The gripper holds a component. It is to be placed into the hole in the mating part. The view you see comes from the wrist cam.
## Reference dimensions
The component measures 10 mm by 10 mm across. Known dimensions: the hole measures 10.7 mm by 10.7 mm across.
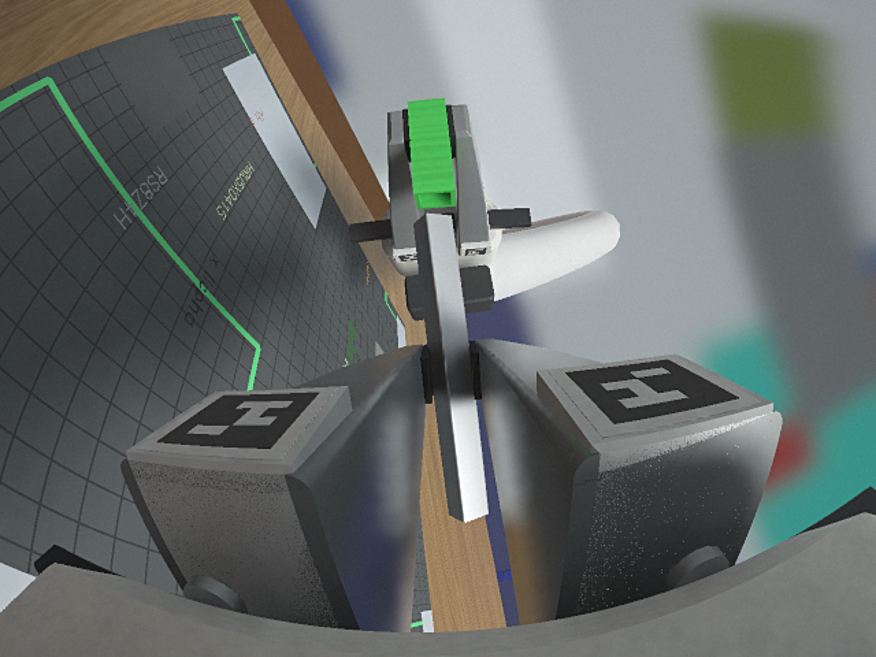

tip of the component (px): [432, 220]
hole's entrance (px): [435, 200]
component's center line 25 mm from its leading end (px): [441, 291]
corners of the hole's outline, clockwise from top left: [418, 195], [450, 192], [451, 204], [421, 207]
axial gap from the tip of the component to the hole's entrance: 7.1 mm
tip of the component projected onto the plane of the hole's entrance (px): [430, 201]
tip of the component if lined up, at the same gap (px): [437, 219]
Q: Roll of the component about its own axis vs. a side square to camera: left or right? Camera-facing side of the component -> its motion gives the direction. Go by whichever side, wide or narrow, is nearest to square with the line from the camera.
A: right
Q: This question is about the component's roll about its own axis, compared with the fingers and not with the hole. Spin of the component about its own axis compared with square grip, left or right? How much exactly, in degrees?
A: 32° right
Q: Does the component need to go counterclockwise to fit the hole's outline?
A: Yes
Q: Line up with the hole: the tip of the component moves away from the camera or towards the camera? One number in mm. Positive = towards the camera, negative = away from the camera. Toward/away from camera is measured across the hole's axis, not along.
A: 0.5
